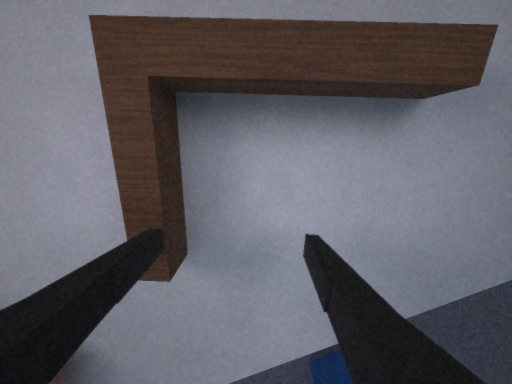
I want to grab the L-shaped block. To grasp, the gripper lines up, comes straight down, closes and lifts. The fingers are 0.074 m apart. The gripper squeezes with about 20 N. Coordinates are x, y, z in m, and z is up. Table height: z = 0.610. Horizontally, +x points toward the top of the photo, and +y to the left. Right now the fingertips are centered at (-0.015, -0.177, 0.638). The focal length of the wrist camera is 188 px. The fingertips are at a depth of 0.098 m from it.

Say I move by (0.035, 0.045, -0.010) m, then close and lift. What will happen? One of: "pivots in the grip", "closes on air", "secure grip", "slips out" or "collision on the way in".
secure grip

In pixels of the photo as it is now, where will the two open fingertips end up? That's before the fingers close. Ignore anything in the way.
(79, 169) and (218, 173)

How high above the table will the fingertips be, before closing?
0.018 m
